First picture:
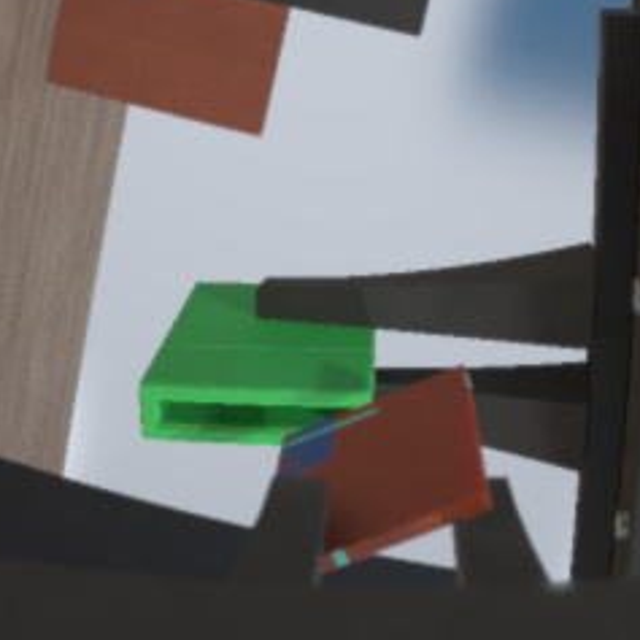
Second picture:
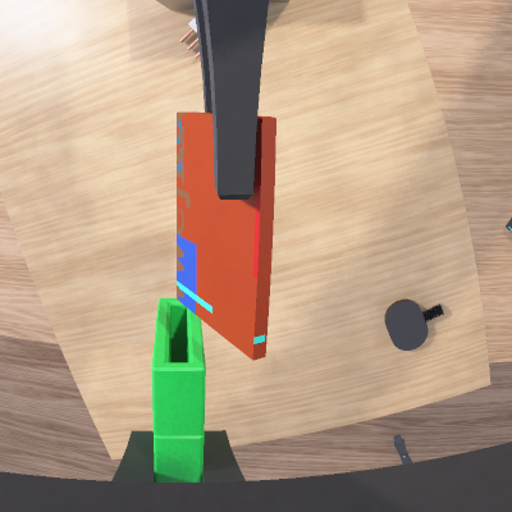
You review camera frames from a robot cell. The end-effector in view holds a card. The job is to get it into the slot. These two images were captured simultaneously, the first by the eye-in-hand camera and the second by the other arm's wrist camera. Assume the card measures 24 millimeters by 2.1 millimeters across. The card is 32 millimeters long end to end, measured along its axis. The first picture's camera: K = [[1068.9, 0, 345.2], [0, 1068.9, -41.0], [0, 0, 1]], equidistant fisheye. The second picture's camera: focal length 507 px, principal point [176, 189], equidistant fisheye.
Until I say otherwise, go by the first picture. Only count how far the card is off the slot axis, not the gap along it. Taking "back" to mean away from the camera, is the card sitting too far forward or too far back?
too far forward
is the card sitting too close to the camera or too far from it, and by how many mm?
too close to the camera, 8.2 mm
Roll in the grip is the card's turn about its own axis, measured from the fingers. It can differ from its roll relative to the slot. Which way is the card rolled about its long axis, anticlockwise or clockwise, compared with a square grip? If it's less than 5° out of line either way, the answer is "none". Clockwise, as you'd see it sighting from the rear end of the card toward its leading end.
Anticlockwise
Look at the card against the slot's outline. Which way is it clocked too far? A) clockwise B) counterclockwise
B
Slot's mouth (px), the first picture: [253, 417]
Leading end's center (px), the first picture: [375, 407]
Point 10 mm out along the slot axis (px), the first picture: [243, 452]
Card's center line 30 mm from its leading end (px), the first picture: [371, 535]
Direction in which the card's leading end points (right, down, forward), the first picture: [0.04, -0.02, 1.00]
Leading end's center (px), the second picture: [215, 326]
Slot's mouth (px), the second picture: [178, 328]
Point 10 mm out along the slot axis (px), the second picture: [178, 278]
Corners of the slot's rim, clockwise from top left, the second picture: [170, 302], [186, 302], [189, 360], [168, 360]
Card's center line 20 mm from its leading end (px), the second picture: [218, 198]
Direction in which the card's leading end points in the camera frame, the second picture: [0.00, 0.98, 0.18]
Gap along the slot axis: 8.0 mm
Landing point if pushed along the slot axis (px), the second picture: [214, 370]
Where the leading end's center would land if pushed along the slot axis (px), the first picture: [376, 381]
